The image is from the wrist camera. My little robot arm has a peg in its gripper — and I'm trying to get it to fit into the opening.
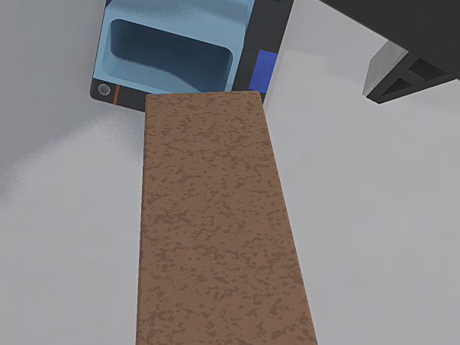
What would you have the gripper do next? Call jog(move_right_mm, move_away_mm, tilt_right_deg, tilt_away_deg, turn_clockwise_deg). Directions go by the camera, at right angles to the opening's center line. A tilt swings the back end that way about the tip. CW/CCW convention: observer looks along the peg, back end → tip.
jog(-13.7, -7.3, -8, -4, 15)
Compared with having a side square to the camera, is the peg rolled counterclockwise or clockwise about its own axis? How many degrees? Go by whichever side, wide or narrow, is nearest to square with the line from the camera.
3 degrees clockwise
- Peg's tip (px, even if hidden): (203, 110)
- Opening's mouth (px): (167, 62)
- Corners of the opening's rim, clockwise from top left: (110, 16), (235, 50), (220, 105), (99, 73)
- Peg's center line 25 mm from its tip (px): (207, 156)
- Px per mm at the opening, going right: 3.6
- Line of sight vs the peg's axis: 28 degrees
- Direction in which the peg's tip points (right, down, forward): [-0.08, -0.57, 0.82]
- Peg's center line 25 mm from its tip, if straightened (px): (195, 146)
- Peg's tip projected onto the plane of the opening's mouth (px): (205, 99)
